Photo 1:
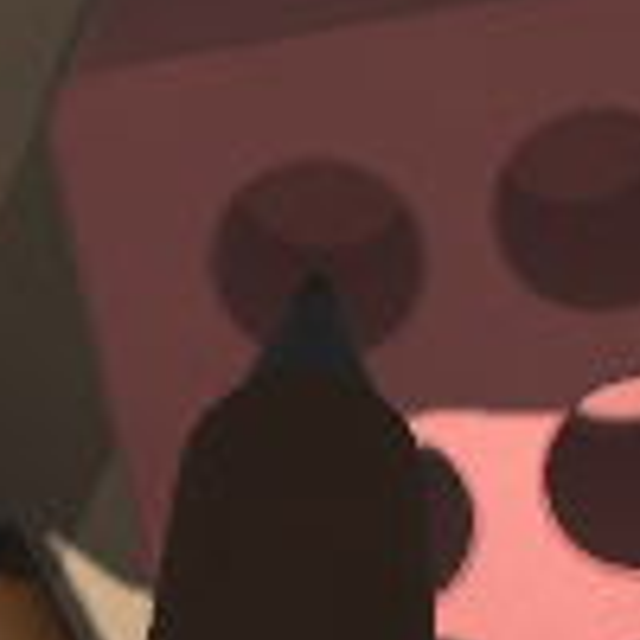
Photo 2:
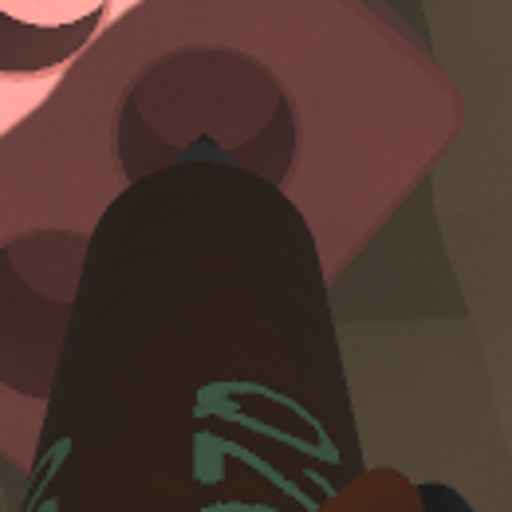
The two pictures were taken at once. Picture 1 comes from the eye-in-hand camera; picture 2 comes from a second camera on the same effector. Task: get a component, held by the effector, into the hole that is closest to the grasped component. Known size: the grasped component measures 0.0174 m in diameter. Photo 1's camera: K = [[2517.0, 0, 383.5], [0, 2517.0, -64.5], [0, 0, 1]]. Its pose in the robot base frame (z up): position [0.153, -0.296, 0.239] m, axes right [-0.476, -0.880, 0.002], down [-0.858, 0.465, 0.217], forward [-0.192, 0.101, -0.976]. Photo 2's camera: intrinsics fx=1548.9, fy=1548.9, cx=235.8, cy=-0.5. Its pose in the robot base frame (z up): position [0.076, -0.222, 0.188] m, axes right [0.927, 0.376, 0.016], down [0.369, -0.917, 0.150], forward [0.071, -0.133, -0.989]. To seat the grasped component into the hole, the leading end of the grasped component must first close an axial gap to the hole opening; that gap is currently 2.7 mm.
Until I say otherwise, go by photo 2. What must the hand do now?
It's lined up and straight, so slide it straight in.
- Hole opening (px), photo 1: (317, 265)
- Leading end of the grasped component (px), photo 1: (316, 280)
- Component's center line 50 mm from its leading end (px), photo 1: (298, 549)
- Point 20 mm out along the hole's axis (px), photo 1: (311, 354)
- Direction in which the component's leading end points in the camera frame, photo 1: [0.00, -0.22, 0.98]
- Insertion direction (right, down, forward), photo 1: [0.00, -0.22, 0.98]
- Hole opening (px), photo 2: (206, 139)
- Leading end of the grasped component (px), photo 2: (204, 143)
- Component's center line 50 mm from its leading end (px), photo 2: (201, 321)
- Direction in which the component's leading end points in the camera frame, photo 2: [-0.02, -0.15, 0.99]
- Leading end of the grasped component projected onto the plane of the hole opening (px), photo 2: (204, 136)
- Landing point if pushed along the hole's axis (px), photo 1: (317, 269)
